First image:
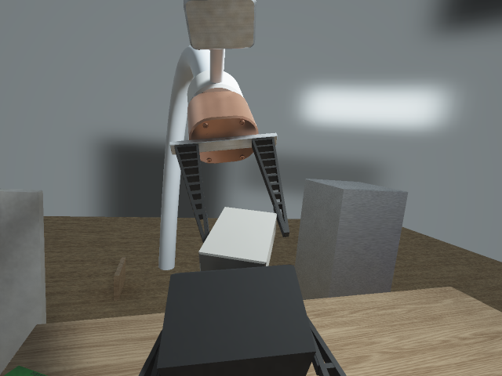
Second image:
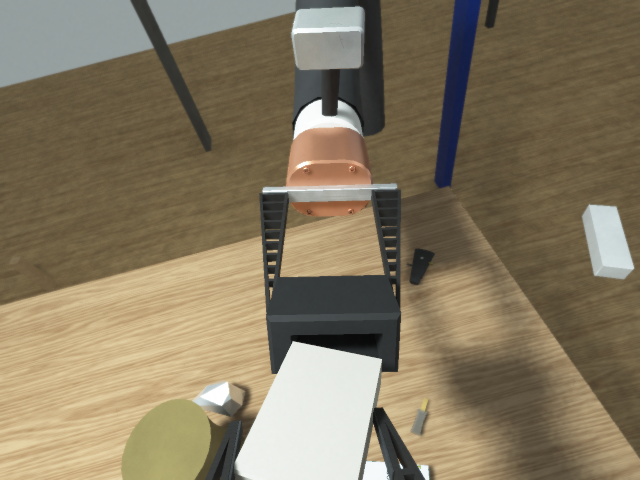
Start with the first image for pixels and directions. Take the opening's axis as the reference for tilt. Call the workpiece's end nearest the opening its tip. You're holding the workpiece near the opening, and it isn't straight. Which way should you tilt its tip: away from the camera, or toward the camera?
away

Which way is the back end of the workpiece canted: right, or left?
It's canted right.

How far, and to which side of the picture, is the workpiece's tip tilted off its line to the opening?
17° to the left

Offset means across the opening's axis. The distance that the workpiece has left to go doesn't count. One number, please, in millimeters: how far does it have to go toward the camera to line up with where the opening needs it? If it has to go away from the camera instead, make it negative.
-3 mm
